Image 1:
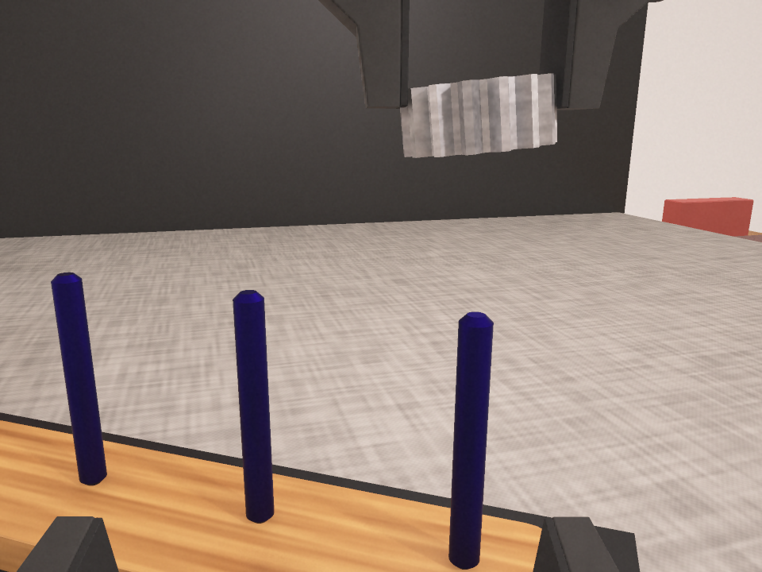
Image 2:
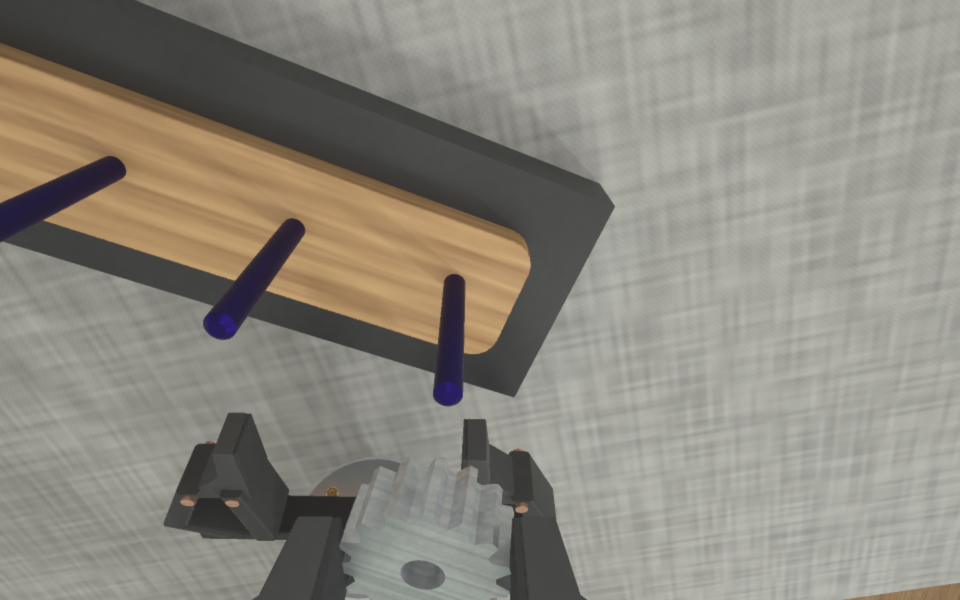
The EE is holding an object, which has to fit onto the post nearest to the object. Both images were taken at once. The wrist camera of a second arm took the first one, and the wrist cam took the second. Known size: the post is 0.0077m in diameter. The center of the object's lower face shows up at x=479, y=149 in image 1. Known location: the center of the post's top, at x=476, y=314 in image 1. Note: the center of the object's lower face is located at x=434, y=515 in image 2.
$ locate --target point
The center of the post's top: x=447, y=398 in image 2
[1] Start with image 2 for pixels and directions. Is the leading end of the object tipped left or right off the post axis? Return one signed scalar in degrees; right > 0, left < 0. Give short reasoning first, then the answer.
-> Leading end at x=434, y=515
10 mm back along its center line: x=425, y=560
If it were straight, that would be at x=431, y=560
The difference has a component of 5.8 px left
At about 5.59 px/mm, that's 5.8 / 5.59 = 1.0 mm
Its rear end leans asin(1.0 / 10) = 6° that way, so its leading end points right
So: 6
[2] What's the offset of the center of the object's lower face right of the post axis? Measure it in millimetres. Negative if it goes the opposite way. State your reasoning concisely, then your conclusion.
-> Leading end at x=434, y=515, post at x=447, y=398
Gap along the axis ≈ 35.7 mm
Pushed straight on, it lands at x=443, y=398
Its miss has a component of 4.6 px left
Scale that way ≈ 3.99 px/mm
Offset = 4.6 / 3.99 = 1.2 mm
So: -1.2
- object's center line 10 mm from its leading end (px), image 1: x=476, y=98
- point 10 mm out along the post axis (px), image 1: x=478, y=270
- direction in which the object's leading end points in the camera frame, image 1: [0.10, 0.96, 0.26]
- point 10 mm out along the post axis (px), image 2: x=446, y=425
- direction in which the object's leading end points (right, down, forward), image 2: [0.09, -0.48, 0.87]
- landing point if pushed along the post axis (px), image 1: x=471, y=314
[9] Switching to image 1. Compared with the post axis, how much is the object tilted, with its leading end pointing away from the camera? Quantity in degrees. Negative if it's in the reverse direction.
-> 1
